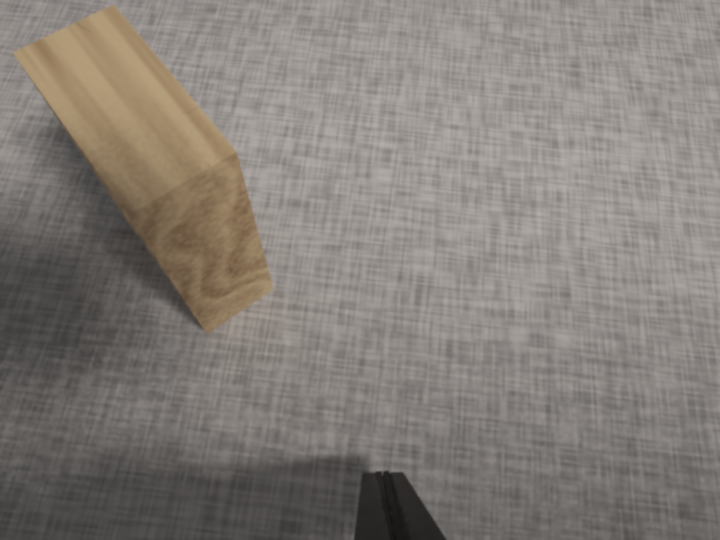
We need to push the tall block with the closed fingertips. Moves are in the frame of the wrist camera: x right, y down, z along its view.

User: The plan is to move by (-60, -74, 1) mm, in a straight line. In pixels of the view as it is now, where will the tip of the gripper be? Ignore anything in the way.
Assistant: (133, 184)

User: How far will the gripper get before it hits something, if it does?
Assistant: About 63 mm

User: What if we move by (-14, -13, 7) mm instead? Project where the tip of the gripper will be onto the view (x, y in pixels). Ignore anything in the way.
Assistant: (326, 431)

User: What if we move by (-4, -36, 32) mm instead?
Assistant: (363, 329)
